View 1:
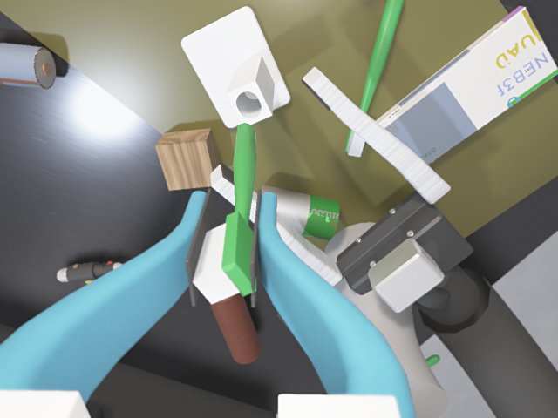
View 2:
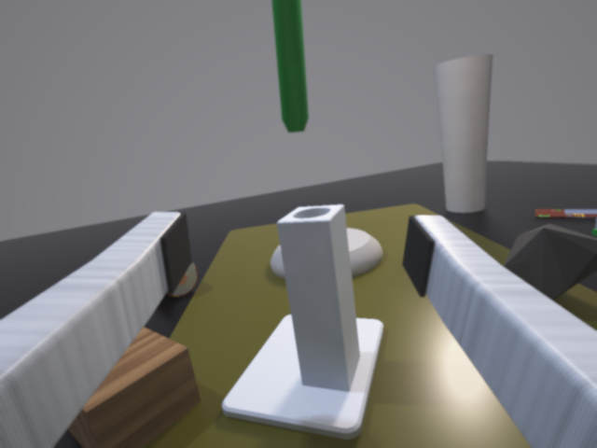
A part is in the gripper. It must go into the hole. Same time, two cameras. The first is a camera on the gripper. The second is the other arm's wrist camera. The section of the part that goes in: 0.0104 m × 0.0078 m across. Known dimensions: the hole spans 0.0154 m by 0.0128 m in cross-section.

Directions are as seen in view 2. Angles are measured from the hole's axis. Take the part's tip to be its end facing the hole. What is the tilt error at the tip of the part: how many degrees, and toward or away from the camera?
2° away from the camera
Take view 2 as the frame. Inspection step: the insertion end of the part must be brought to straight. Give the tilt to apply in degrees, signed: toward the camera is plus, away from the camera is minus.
2°
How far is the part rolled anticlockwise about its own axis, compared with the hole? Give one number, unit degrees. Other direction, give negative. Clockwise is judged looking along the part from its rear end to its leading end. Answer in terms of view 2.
3
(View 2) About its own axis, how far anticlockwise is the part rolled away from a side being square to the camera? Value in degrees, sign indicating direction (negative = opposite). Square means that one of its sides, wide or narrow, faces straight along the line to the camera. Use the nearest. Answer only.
-18
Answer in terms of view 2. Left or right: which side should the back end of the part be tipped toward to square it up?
Left
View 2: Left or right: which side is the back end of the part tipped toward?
Right
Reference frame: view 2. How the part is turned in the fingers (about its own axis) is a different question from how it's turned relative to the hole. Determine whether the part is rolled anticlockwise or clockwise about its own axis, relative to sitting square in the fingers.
anticlockwise
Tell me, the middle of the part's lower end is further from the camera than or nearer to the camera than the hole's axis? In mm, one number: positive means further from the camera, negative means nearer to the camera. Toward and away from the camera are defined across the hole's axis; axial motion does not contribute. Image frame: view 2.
-3
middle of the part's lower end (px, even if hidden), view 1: [246, 129]
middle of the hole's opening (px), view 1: [248, 105]
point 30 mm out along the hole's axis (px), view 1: [244, 125]
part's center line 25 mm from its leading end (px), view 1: [245, 150]
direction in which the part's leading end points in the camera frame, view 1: [-0.06, -0.52, 0.85]
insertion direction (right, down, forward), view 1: [0.01, -0.54, 0.84]
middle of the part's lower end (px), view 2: [296, 131]
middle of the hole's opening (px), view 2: [311, 212]
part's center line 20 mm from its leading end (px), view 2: [291, 64]
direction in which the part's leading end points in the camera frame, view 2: [0.08, 0.96, 0.28]
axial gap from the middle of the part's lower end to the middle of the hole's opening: 28 mm
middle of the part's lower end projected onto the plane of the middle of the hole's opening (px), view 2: [307, 215]
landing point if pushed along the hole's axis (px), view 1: [250, 111]
